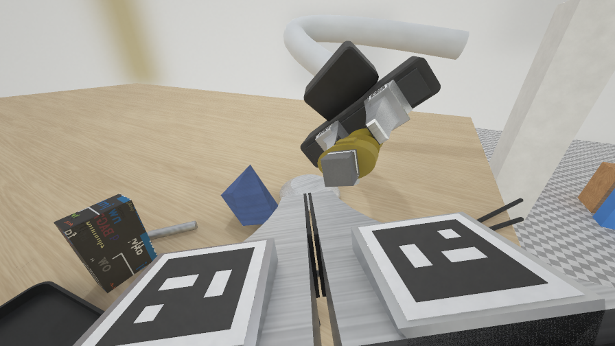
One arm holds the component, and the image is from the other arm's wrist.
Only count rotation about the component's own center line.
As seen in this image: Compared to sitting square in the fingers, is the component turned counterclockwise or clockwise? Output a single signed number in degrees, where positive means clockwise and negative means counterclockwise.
+26

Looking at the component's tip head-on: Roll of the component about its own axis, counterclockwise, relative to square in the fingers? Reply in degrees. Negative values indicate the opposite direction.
-26

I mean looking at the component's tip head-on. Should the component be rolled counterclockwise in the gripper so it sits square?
Yes

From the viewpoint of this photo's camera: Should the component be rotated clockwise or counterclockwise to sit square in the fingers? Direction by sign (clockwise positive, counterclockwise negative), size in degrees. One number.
-26
